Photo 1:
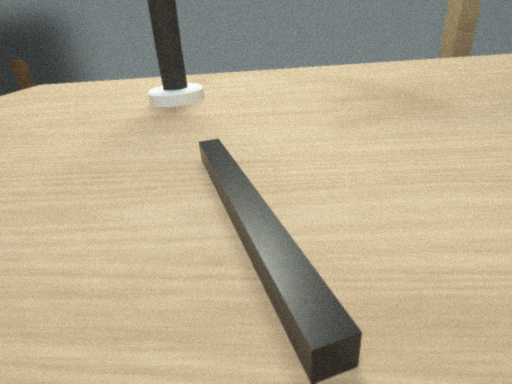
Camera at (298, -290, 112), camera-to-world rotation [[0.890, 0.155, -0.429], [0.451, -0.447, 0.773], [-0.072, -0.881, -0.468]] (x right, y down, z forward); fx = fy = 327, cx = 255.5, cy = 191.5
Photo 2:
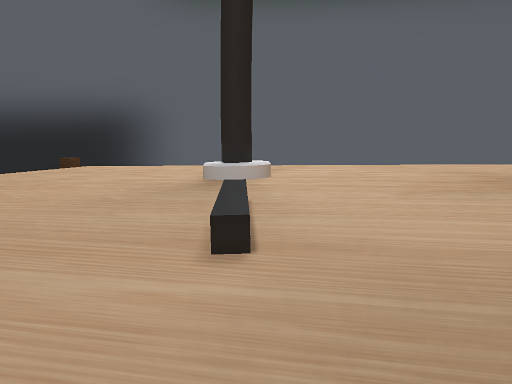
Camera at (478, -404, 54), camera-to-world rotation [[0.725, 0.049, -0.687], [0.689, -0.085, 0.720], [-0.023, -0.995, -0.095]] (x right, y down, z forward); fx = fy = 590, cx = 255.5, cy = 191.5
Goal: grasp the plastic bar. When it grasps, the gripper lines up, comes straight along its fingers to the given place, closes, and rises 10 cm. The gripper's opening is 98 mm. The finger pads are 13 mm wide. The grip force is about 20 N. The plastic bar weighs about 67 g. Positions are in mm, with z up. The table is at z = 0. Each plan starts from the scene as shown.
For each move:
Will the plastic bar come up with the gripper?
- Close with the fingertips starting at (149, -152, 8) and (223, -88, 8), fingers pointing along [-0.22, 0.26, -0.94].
Yes
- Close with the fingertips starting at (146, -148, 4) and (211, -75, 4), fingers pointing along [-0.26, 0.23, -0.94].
Yes
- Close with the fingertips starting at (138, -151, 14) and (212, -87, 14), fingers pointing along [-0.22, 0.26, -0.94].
Yes
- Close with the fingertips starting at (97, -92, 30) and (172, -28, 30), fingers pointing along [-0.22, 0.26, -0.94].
No
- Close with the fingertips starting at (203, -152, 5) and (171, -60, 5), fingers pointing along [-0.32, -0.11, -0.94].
No
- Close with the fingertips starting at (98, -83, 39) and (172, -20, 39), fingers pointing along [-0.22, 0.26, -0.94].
No
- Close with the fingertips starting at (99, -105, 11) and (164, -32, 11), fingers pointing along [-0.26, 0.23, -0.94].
Yes
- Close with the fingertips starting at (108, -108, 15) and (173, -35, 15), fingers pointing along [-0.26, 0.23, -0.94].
Yes
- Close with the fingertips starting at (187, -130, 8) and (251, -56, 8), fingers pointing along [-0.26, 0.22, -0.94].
No
